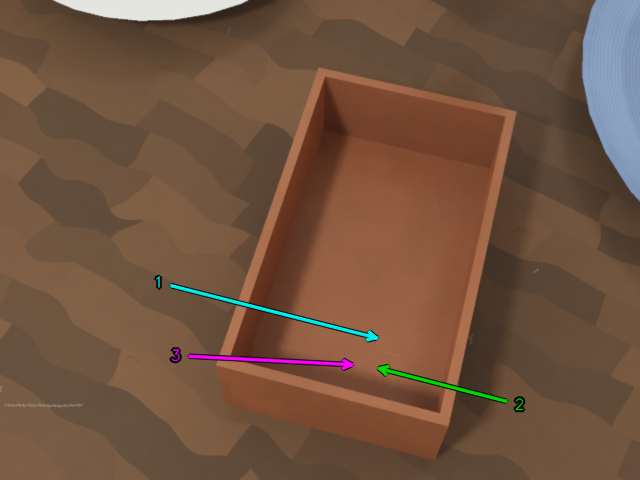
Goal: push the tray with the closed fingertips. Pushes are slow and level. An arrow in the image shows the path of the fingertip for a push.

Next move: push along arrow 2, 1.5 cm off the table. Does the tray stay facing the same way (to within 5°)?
No.
